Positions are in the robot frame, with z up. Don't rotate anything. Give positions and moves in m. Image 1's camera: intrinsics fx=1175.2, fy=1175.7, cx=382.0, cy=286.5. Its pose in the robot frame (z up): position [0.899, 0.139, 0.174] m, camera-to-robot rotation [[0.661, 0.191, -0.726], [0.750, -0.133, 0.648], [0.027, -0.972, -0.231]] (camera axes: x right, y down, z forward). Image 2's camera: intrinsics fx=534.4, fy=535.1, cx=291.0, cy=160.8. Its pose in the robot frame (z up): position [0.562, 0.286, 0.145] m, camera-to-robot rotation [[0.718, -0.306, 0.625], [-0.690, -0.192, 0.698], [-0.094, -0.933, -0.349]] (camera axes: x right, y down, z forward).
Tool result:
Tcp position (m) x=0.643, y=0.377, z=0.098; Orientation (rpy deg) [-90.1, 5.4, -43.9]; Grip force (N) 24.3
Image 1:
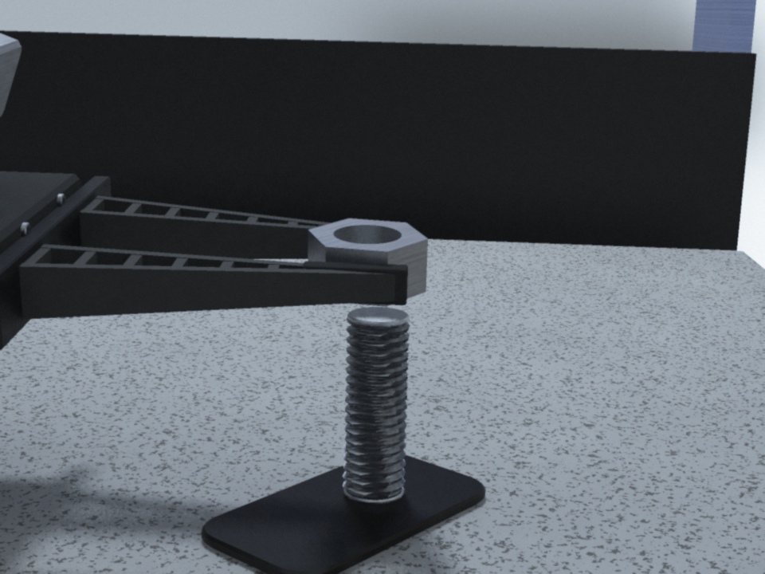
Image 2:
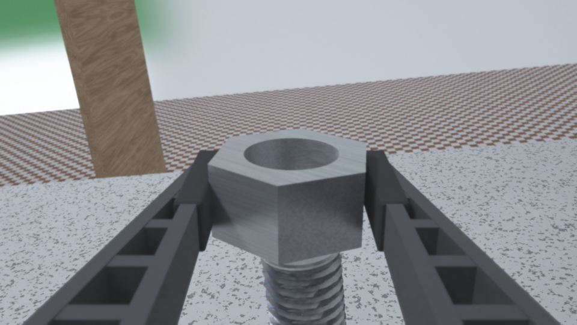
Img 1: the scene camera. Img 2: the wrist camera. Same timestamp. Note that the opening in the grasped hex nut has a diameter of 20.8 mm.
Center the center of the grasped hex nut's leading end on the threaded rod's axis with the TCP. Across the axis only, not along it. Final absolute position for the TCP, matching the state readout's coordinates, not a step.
x=0.647, y=0.379, z=0.098
